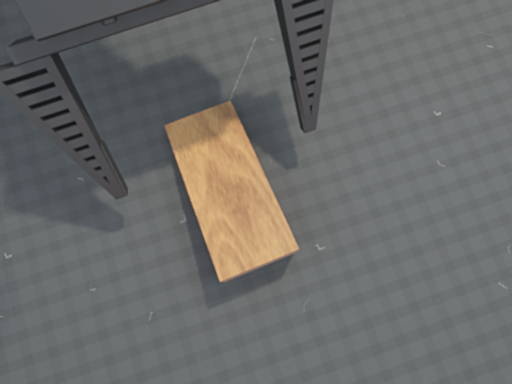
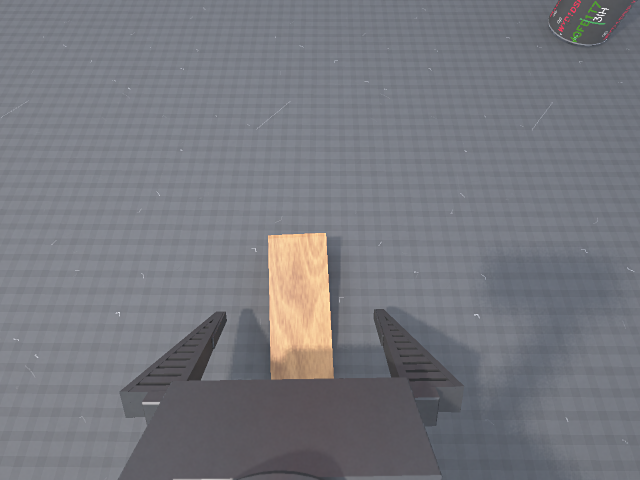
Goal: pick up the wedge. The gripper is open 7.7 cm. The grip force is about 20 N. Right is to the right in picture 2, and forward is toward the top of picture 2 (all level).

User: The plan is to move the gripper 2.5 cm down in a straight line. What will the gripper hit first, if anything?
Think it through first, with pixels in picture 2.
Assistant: Path of the gripper's tip: [300, 315] to [302, 325]
Height above the table: 2.0 cm to -0.4 cm
After 1.9 cm, a finger hits the table at [227, 328].
Answer: The table
